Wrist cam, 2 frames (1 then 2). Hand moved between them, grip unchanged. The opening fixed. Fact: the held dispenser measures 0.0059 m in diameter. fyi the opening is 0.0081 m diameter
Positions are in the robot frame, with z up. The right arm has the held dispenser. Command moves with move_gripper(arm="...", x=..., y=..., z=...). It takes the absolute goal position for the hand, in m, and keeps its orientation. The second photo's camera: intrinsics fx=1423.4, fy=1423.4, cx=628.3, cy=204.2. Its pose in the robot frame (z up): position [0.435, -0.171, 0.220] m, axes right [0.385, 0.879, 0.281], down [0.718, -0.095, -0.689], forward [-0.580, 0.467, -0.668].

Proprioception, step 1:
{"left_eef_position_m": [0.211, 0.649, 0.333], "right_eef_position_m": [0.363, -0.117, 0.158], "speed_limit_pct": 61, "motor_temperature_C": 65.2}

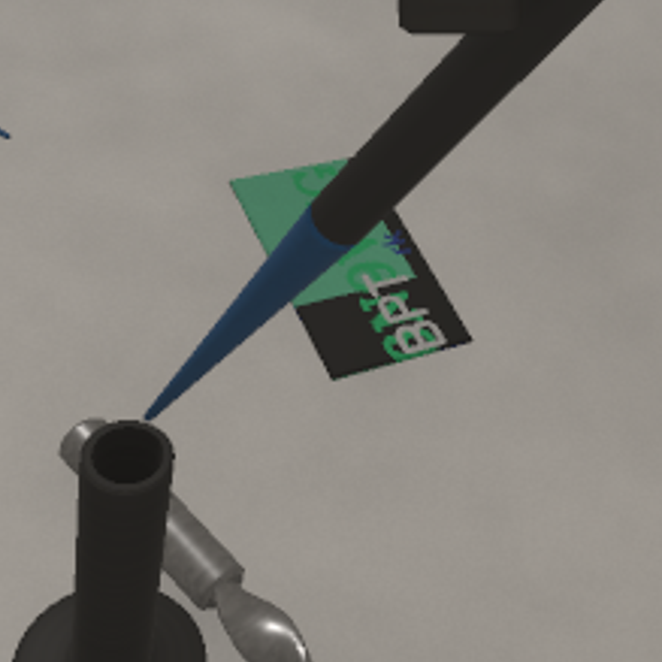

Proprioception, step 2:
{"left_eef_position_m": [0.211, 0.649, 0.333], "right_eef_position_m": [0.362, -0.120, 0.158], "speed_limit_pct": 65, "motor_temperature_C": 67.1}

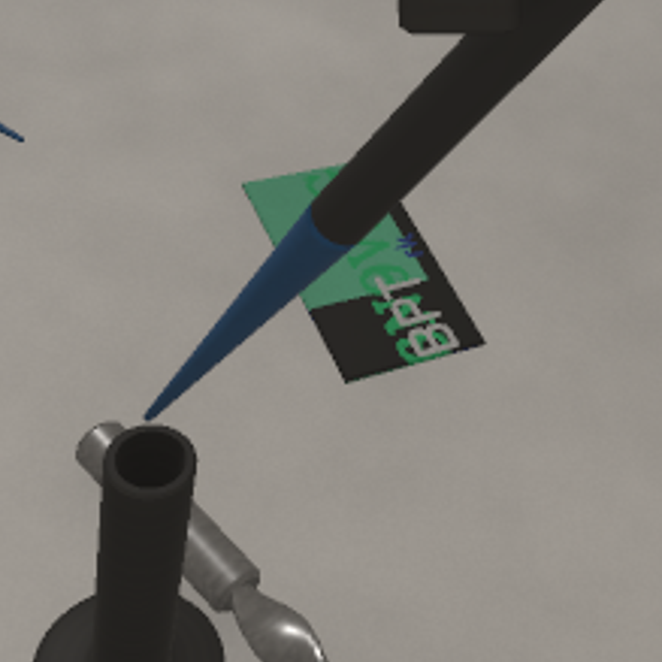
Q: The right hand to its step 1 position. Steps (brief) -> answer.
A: Now at [0.362, -0.120, 0.158]
Move by [0.001, 0.003, 0.000]
x: 0.362 + 0.001 = 0.363
y: -0.120 + 0.003 = -0.117
z: 0.158 + 0.000 = 0.158
=> move_gripper(arm="right", x=0.363, y=-0.117, z=0.158)

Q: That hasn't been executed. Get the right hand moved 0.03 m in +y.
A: move_gripper(arm="right", x=0.362, y=-0.090, z=0.158)
